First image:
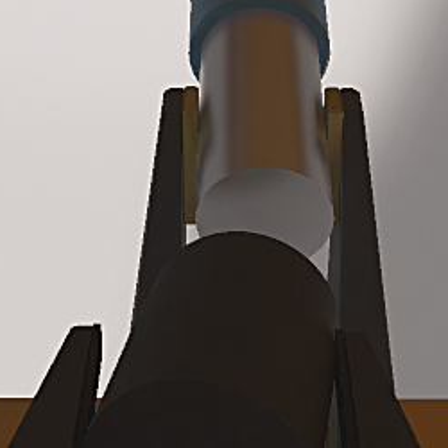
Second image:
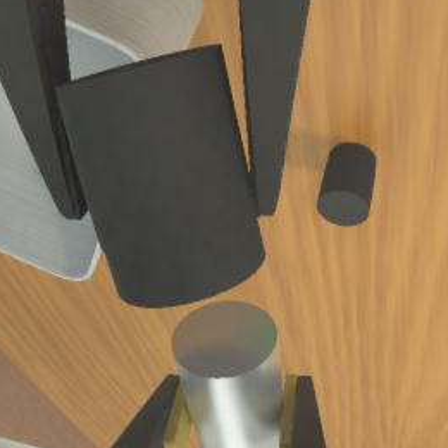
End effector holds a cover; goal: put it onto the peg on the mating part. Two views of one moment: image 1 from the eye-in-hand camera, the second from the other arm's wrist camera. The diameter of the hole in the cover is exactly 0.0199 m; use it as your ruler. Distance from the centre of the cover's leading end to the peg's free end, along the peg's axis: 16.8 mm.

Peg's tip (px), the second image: [223, 337]
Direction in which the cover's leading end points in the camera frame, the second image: [0.17, 0.91, 0.38]
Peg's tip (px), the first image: [264, 220]
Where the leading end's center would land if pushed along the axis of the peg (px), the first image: [243, 227]
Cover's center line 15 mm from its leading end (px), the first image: [225, 382]
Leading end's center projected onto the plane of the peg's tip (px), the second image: [206, 342]
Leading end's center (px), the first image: [244, 317]
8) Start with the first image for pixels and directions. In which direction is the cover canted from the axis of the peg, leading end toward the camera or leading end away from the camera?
Away
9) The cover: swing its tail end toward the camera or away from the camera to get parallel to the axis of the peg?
Away
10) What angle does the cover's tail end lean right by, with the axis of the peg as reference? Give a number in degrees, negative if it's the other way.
-9
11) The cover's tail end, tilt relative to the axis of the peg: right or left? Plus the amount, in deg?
Left, 9°
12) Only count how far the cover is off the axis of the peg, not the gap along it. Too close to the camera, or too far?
Too far.
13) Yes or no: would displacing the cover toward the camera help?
Yes
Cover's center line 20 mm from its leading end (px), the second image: [159, 154]
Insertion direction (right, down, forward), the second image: [0.01, 0.78, 0.63]
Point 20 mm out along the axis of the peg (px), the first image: [268, 328]
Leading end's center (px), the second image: [191, 272]
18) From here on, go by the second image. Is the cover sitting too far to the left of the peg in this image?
Yes
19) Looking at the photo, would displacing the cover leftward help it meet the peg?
No
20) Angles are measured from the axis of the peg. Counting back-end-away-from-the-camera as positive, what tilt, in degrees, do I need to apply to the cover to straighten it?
-18 degrees
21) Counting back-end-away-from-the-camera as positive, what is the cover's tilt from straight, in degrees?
18 degrees
